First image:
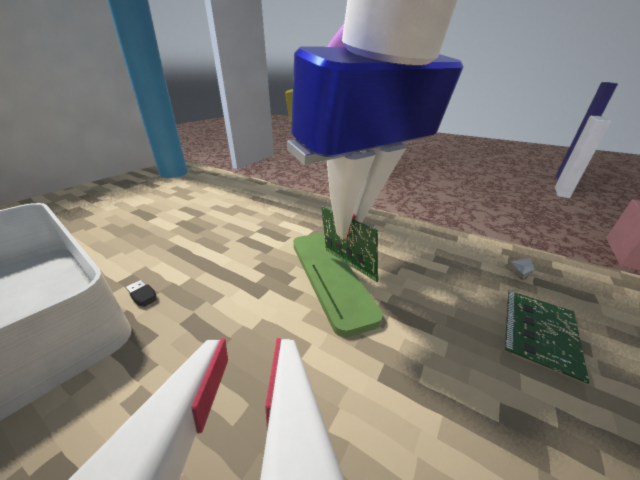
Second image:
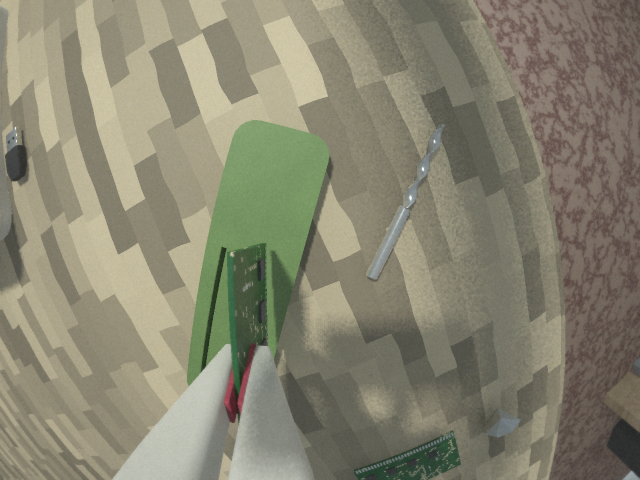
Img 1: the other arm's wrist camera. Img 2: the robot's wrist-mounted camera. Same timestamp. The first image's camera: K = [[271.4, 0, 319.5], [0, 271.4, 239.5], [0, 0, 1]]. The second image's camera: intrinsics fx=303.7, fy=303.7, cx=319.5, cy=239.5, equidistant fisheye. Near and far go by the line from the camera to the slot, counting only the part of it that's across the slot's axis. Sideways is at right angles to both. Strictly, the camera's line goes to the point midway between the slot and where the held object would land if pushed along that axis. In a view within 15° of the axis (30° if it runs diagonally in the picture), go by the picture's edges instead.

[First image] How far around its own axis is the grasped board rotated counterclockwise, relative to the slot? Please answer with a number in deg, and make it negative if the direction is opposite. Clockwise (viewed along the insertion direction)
15
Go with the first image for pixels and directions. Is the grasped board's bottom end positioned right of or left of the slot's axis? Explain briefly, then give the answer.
Leading end at [349, 264], slot at [326, 288]
Gap along the axis ≈ 12.1 mm
Pushed straight in, it lands at [348, 275]
Its miss has a component of 21.5 px right
Scale that way ≈ 1.18 px/mm
Offset = 21.5 / 1.18 = 18.2 mm
Answer: Right
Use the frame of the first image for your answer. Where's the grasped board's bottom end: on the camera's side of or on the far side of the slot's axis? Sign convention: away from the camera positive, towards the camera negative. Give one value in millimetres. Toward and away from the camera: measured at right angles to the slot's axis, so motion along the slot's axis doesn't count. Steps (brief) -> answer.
The first image: leading end at [349, 264], slot at [326, 288]
The second image: leading end at [265, 330], slot at [210, 321]
Let g be the gap along the axis, d the offset away from the first image's camera, and s the offset to the right in the first image
s ≈ 18.3 mm
In the first image it looks 21.0 mm out along the axis: 0.74 g + 0.68 d - 0.04 s = 21.0
In the second image it looks -9.0 mm out along the axis: 0.51 g - 0.86 d + 0.06 s = -9.0
Solving: g = 12.0 mm, d = 18.9 mm
Answer: 18.9
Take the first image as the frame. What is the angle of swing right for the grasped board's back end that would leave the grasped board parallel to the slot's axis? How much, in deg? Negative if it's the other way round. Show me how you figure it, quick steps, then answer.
Leading end at [349, 264]
20 mm back along its center line: [347, 244]
If it were straight, that would be at [350, 244]
The difference has a component of 3.0 px left
At about 1.23 px/mm, that's 3.0 / 1.23 = 2.4 mm
Its back end leans asin(2.4 / 20) = 7° that way, so its leading end points right
Answer: 7
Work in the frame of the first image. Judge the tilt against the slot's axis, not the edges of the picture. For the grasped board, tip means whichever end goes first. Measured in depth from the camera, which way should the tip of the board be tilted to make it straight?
Away from the camera
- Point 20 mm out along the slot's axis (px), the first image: [326, 269]
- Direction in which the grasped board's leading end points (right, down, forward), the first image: [0.11, 0.88, 0.46]
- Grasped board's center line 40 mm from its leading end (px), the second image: [240, 379]
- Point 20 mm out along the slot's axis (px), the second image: [195, 343]
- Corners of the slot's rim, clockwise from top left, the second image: [221, 249], [226, 250], [203, 379], [199, 378]
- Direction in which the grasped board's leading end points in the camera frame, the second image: [-0.01, -0.04, 1.00]
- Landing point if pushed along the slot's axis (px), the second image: [268, 317]
